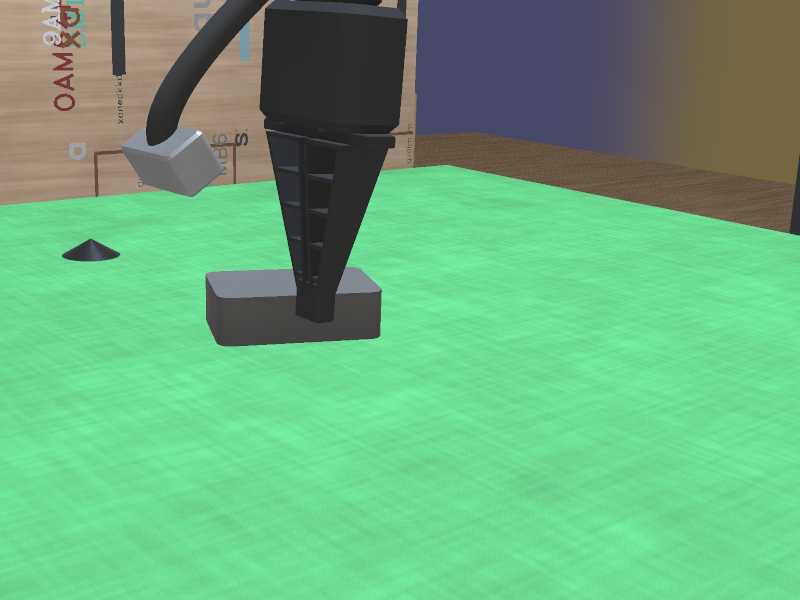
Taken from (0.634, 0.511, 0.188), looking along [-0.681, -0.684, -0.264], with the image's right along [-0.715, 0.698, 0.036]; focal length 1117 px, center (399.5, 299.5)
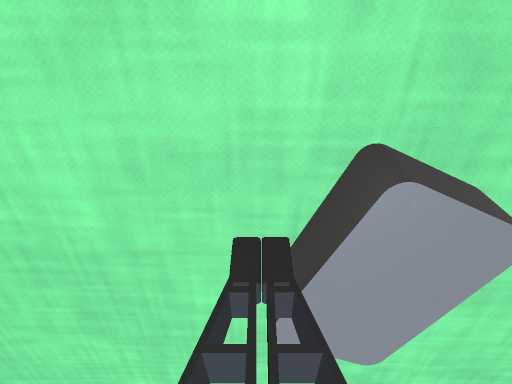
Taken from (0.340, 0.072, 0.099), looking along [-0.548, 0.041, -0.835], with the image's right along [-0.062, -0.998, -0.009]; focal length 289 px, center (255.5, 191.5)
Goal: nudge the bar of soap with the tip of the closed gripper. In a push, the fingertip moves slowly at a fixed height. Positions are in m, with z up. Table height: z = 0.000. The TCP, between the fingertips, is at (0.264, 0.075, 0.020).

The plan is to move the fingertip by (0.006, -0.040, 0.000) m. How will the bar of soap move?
It slides, and turns clockwise by about 25° (seen from above).

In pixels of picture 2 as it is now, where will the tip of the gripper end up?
(372, 231)

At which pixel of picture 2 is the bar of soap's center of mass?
(371, 269)

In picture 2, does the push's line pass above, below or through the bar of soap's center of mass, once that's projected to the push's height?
Above it

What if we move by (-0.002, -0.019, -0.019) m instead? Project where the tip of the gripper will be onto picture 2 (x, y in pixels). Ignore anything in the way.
(306, 217)

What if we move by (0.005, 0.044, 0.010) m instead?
(131, 261)

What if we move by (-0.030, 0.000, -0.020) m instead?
(264, 263)

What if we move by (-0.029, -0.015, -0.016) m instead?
(296, 266)

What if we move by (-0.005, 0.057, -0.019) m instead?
(132, 229)

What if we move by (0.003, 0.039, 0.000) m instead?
(156, 244)
